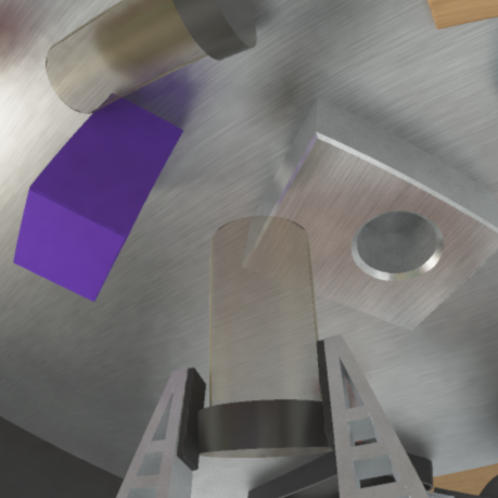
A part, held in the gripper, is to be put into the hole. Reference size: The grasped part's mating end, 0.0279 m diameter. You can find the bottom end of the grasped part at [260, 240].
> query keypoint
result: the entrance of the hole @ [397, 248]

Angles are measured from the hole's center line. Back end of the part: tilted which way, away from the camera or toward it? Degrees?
Away from the camera, 18°
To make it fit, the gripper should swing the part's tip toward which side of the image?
Right
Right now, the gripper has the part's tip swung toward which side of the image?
Left
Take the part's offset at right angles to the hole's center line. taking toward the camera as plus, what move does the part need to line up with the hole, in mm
-24.0 mm
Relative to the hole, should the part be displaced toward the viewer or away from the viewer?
Away from the viewer
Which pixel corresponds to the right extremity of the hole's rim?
[437, 249]
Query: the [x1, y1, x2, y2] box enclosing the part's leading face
[215, 215, 304, 262]
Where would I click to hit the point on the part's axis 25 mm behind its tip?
[263, 324]
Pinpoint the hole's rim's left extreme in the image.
[356, 247]
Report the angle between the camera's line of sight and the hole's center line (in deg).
42
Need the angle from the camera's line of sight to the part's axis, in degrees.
59
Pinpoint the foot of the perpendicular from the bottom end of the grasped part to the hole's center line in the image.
[404, 298]
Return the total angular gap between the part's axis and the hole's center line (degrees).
19
